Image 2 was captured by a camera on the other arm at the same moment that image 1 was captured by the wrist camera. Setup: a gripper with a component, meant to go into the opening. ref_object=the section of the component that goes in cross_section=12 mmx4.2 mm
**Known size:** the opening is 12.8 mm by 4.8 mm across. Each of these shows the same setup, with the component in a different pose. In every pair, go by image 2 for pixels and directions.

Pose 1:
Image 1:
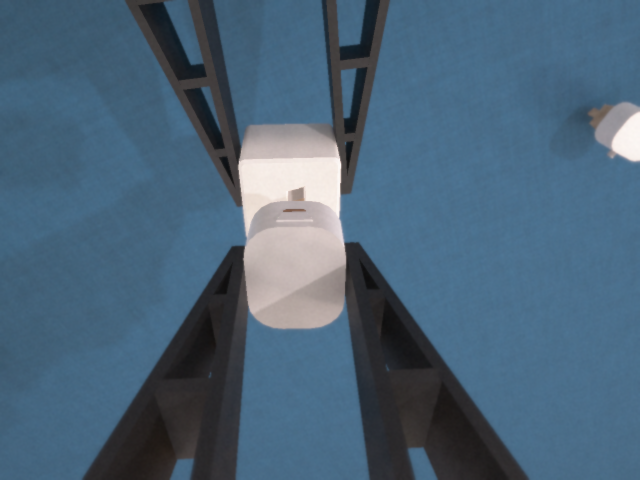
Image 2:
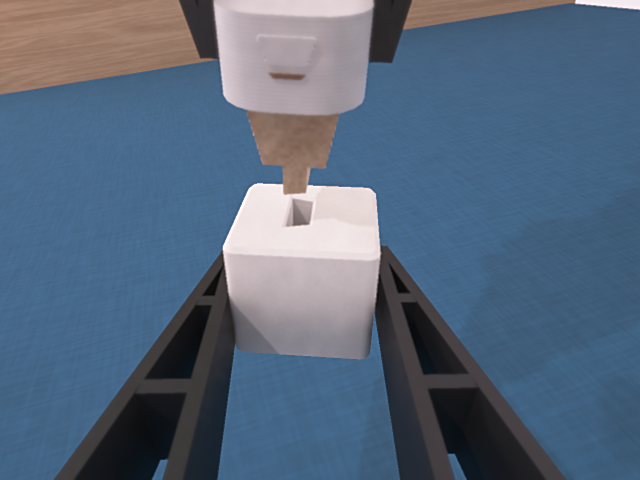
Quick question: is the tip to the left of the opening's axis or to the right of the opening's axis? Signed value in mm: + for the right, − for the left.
-0.4
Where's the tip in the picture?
[298, 179]
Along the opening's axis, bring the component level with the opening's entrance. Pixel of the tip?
[298, 214]
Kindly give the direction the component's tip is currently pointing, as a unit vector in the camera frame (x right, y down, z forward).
[-0.03, 0.76, 0.65]
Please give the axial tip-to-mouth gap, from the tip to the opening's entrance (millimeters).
7.8 mm

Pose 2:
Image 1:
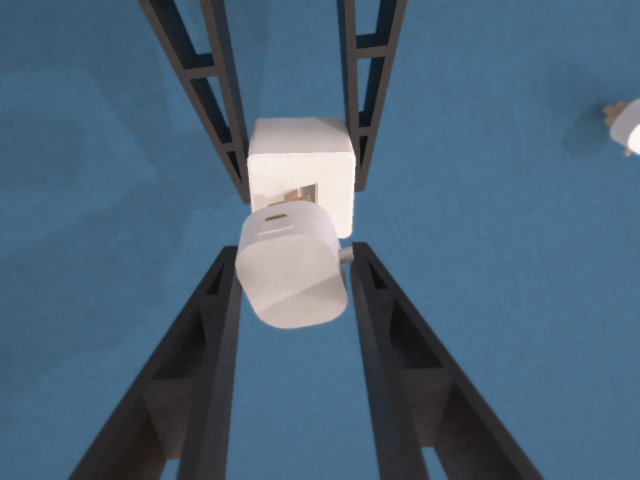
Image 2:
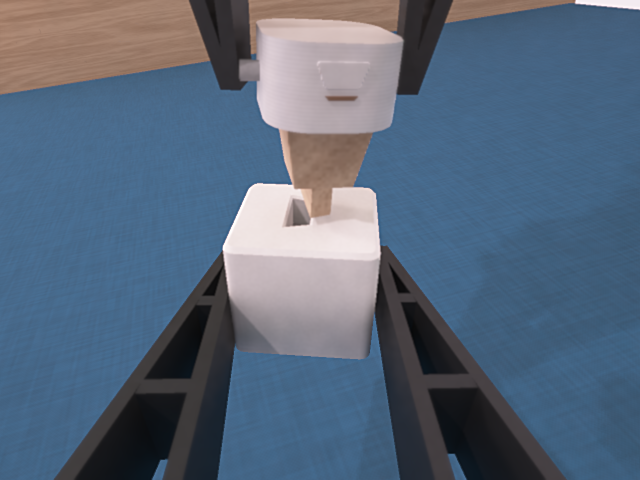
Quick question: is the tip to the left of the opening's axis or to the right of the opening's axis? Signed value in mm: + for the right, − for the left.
3.1
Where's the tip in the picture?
[315, 204]
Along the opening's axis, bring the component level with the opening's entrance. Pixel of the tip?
[315, 212]
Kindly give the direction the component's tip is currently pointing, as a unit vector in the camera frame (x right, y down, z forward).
[-0.05, 0.84, 0.54]
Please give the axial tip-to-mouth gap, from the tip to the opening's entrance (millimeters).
1.9 mm

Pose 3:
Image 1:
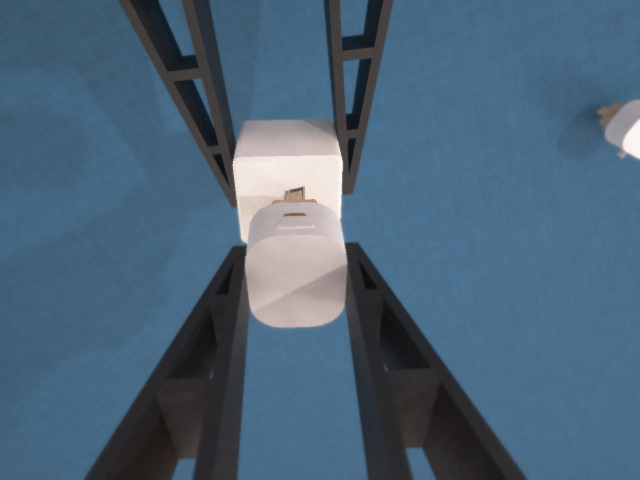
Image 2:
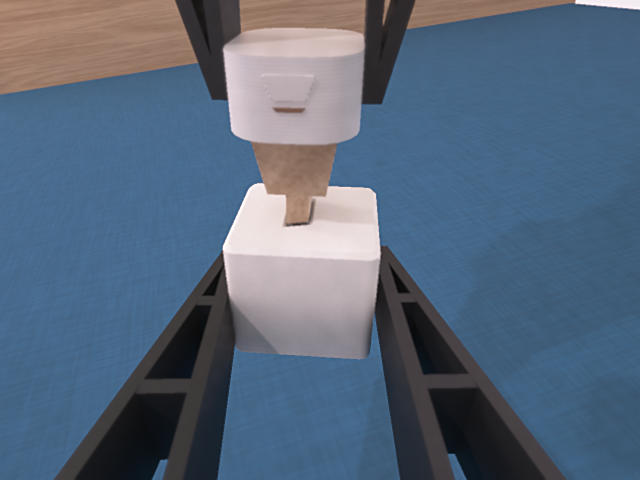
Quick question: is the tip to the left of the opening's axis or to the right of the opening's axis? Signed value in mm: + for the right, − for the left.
0.0
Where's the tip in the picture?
[300, 209]
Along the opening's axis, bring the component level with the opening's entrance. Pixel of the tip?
[300, 210]
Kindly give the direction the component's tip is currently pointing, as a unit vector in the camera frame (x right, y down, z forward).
[-0.01, 0.83, 0.55]
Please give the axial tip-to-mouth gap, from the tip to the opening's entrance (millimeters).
0.2 mm

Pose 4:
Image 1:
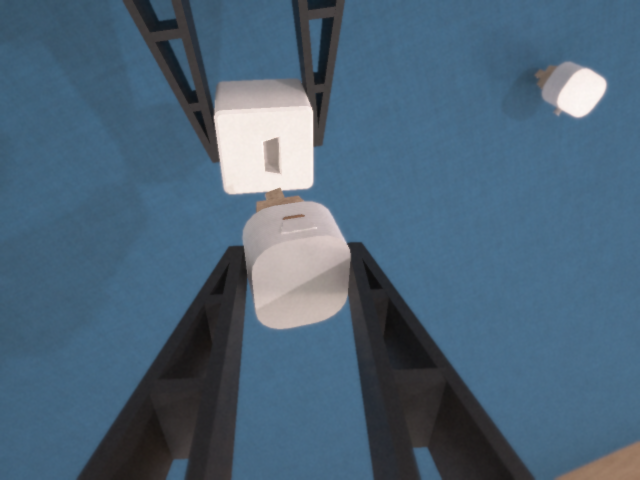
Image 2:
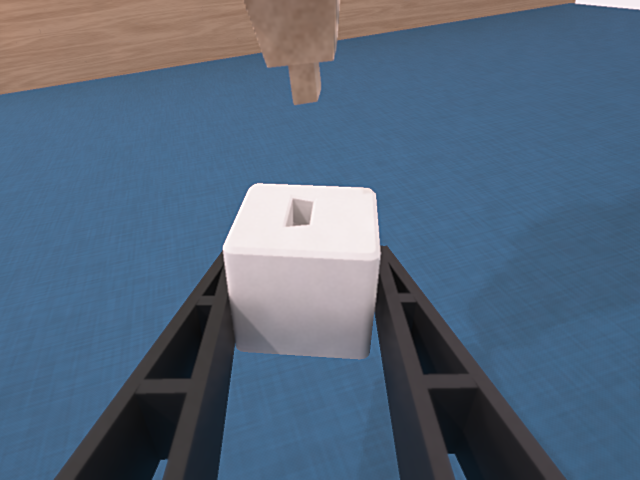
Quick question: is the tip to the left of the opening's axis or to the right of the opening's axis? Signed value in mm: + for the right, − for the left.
1.8
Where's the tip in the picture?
[308, 96]
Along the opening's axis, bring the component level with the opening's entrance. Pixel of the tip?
[308, 202]
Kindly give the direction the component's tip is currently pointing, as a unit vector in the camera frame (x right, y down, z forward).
[0.11, 0.85, 0.52]
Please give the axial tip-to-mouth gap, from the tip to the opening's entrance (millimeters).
22.6 mm

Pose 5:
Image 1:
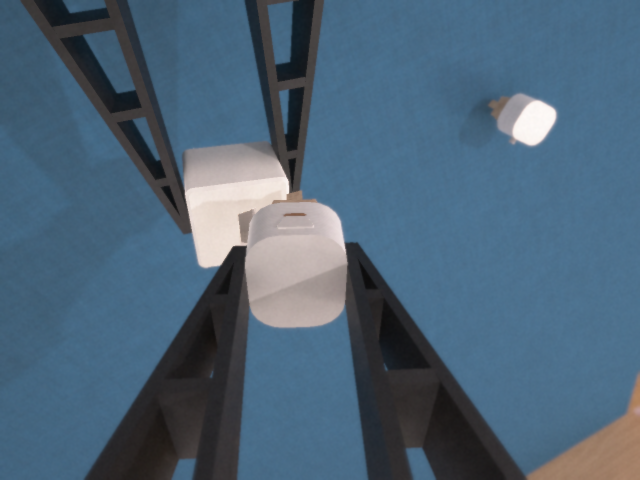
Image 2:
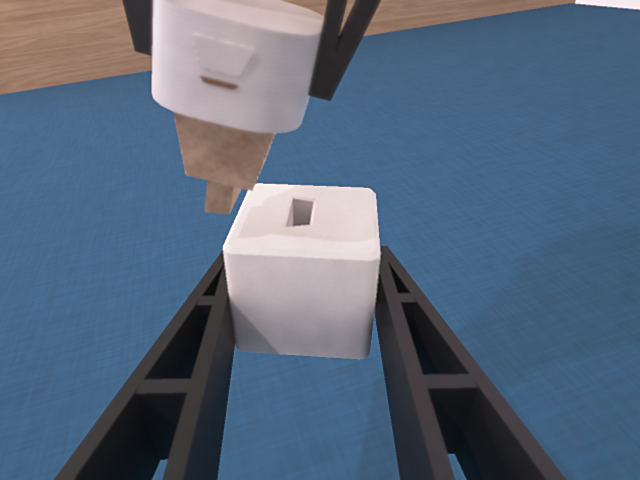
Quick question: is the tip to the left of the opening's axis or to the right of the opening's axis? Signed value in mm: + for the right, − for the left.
-14.6
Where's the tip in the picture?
[224, 199]
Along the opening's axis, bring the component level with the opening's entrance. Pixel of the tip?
[228, 231]
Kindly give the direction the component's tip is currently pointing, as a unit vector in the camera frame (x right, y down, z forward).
[-0.22, 0.80, 0.56]
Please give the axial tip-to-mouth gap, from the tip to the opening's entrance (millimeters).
6.9 mm
